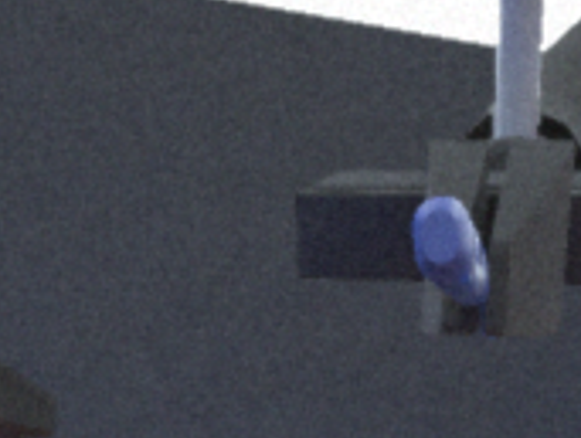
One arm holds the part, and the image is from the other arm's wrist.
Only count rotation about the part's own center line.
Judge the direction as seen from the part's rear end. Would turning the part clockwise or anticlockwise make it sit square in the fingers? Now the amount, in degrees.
12° anticlockwise
